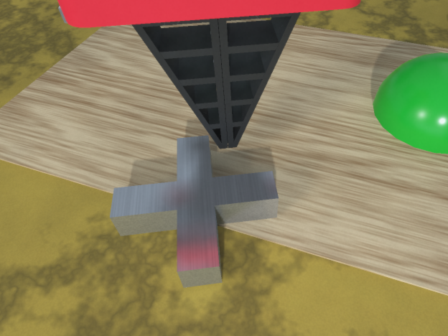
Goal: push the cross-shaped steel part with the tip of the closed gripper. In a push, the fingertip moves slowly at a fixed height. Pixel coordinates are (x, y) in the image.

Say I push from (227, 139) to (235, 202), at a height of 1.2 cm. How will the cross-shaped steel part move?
It slides, and turns clockwise by about 25° (seen from above).
